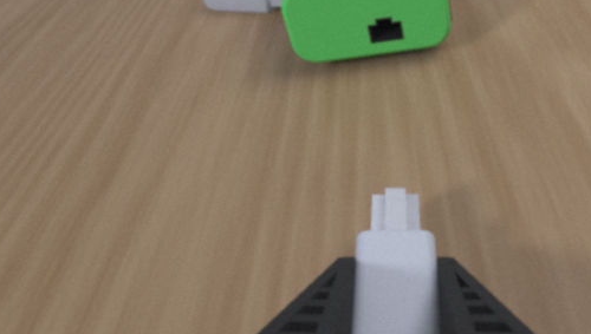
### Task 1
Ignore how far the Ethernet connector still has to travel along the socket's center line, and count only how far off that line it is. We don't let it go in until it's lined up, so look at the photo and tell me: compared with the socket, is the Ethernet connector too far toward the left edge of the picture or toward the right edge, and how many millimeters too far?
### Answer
Toward the right edge, 3.7 mm
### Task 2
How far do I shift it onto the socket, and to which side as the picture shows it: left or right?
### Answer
3.7 mm to the left
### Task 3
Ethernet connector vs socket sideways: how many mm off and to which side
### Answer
3.7 mm, right
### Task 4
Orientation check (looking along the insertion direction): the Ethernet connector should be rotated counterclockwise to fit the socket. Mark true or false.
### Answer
True
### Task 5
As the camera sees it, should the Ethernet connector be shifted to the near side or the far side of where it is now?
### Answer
the near side
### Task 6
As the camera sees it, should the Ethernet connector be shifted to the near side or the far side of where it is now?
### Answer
the near side
